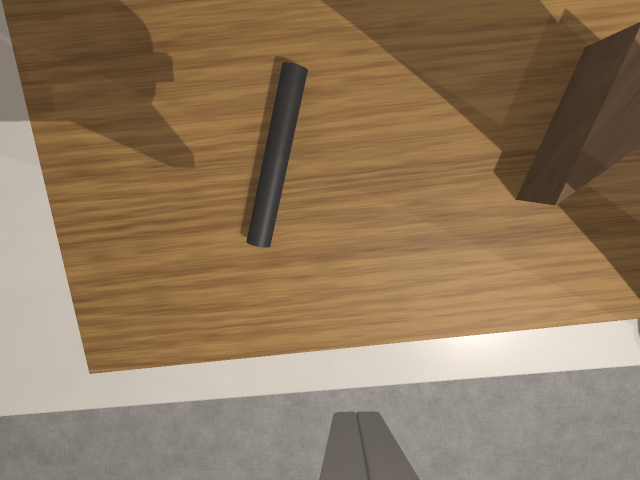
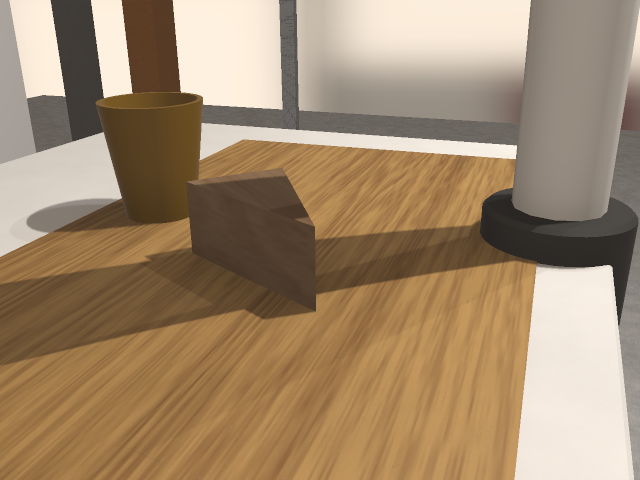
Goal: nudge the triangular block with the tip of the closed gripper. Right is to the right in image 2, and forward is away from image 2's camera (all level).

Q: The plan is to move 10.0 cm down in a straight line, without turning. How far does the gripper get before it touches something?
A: All the way
